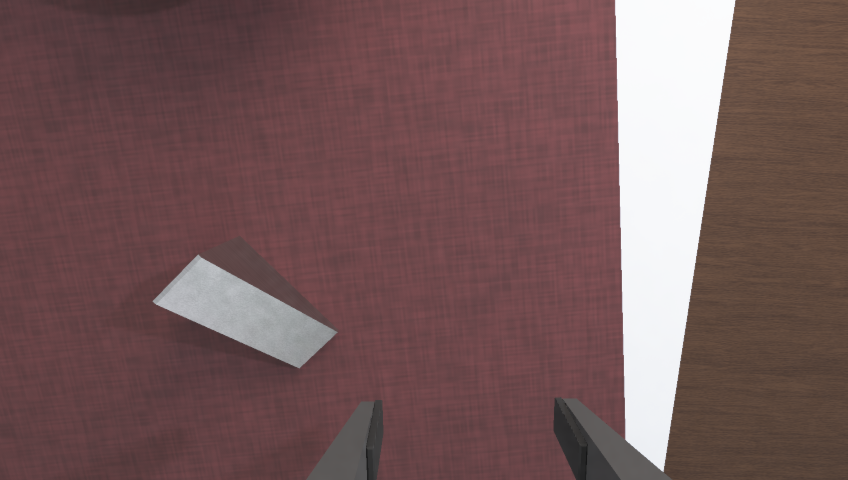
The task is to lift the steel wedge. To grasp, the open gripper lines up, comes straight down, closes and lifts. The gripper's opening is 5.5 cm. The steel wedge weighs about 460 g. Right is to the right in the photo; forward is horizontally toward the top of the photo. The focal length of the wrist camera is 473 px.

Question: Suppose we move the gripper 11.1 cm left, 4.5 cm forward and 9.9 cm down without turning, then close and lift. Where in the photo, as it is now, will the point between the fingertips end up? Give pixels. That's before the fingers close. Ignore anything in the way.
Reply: [235, 228]

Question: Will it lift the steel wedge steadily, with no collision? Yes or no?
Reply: No

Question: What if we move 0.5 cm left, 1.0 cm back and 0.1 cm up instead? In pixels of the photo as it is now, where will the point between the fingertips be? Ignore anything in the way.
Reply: [451, 443]

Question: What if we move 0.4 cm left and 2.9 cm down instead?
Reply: [451, 373]

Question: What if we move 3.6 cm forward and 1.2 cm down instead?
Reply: [466, 296]
